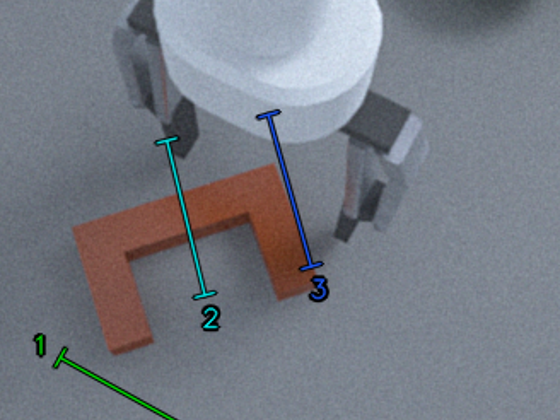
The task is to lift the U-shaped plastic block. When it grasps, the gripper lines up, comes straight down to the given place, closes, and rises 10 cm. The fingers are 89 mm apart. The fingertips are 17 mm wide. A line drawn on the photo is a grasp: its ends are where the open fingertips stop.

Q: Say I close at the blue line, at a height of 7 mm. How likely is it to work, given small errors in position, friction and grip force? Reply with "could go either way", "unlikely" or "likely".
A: unlikely
